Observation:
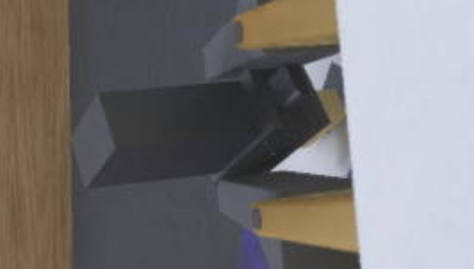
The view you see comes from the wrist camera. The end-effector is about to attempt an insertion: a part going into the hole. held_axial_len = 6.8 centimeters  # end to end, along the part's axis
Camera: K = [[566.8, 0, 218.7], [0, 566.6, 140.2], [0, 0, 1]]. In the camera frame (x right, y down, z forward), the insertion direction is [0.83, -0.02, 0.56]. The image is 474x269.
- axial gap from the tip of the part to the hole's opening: 2 mm
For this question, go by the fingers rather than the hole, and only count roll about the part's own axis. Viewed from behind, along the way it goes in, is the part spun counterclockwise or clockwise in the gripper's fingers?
counterclockwise
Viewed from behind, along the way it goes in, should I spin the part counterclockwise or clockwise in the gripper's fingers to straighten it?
clockwise
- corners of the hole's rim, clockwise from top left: (331, 61), (352, 73), (328, 135), (310, 121)
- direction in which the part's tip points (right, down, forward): [0.81, -0.09, 0.58]
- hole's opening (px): (330, 98)
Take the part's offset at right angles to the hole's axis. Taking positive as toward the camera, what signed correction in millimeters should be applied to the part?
+1 mm
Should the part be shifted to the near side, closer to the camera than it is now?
Yes
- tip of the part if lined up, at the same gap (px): (325, 98)
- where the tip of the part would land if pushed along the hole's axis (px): (326, 119)
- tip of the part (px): (322, 119)
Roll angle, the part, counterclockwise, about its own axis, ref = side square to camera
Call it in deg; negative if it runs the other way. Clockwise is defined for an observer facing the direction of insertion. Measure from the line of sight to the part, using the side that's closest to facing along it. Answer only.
26.1
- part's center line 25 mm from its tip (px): (253, 126)
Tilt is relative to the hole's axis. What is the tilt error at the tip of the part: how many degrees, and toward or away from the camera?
2.2° away from the camera
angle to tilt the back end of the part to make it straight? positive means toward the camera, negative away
-2.2°
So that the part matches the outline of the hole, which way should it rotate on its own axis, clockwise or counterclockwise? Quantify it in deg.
33.0 deg counterclockwise
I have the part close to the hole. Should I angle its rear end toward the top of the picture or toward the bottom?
Top
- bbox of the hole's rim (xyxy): [310, 61, 352, 135]
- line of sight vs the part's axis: 43.7 deg
